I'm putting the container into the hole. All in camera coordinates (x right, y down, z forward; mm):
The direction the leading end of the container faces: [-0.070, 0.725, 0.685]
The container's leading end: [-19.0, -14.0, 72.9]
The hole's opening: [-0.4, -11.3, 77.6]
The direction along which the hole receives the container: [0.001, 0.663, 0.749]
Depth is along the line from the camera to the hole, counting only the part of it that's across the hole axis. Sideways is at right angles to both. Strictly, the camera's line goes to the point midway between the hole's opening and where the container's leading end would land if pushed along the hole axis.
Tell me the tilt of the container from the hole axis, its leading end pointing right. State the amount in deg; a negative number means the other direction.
-5
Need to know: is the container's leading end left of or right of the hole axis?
left
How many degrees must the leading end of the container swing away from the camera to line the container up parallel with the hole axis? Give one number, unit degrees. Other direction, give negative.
4
